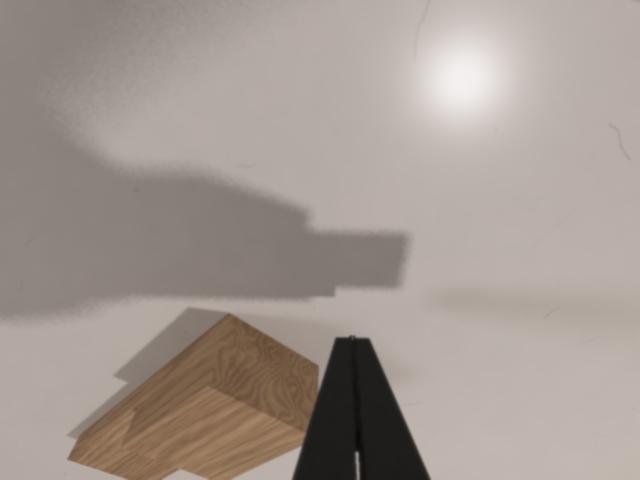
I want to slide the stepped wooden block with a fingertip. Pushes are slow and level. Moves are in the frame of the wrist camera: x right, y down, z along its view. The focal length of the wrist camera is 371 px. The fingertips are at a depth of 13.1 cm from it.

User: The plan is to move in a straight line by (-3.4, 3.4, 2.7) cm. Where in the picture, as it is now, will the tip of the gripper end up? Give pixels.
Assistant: (266, 408)

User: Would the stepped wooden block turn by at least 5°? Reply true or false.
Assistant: false
